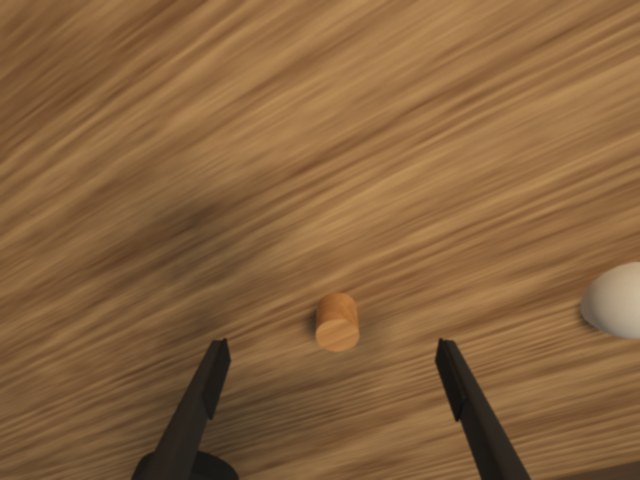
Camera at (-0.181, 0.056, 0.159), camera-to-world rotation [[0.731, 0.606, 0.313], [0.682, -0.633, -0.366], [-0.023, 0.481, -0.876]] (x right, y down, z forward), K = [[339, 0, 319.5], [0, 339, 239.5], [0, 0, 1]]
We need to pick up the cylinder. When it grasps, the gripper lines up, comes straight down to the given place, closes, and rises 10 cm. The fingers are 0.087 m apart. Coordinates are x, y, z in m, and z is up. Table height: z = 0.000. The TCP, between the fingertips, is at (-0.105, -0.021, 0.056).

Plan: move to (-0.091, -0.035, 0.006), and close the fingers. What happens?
It's held firmly, and lifts cleanly.

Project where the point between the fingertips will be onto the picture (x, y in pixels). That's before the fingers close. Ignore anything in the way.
(333, 307)

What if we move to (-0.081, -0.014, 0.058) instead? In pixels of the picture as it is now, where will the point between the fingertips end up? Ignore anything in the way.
(384, 372)

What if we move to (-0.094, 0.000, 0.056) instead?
(388, 335)
